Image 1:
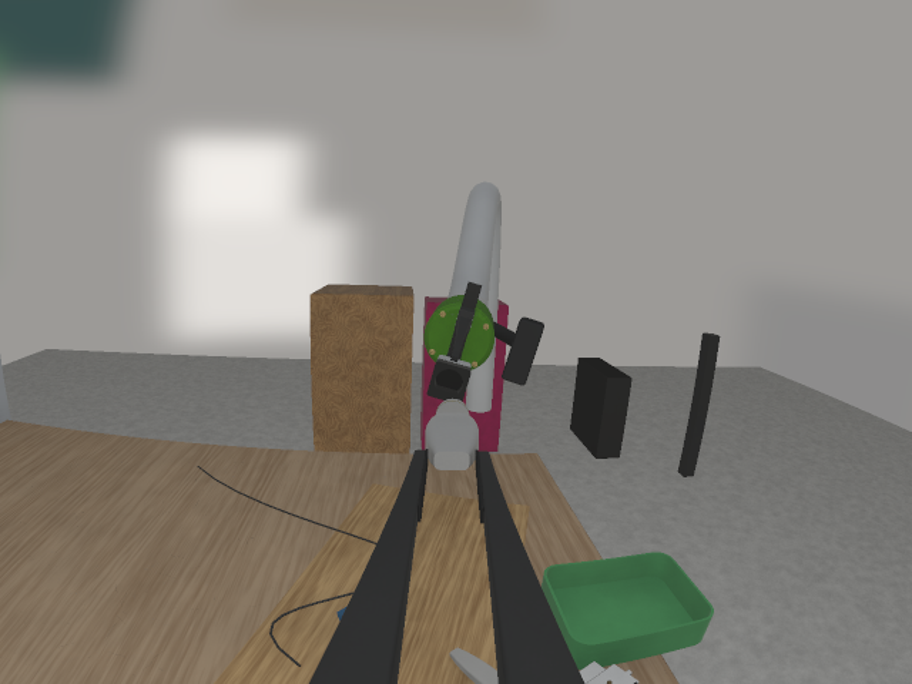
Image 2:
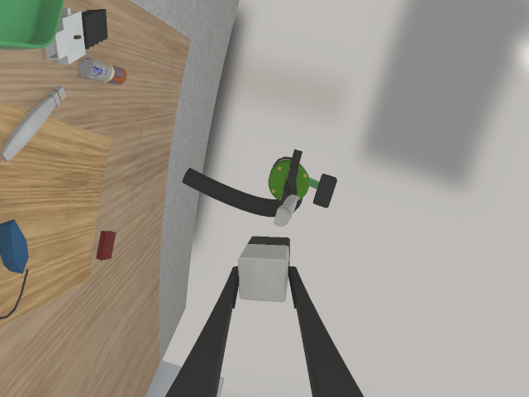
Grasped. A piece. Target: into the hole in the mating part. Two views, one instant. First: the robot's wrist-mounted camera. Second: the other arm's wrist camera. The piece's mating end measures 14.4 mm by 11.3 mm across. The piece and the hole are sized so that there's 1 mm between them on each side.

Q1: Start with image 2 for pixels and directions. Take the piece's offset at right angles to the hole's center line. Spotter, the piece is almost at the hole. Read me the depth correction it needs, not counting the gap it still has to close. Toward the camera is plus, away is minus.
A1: -4 mm

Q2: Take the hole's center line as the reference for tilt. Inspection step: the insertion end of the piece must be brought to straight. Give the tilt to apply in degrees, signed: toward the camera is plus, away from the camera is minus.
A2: 1.8°

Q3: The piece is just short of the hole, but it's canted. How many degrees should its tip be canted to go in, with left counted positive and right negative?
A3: -5.7°

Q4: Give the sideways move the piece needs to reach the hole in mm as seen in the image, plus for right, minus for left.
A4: +2 mm

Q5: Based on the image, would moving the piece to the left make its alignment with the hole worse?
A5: Yes

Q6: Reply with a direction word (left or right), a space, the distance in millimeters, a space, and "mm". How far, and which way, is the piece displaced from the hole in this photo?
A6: left 2 mm
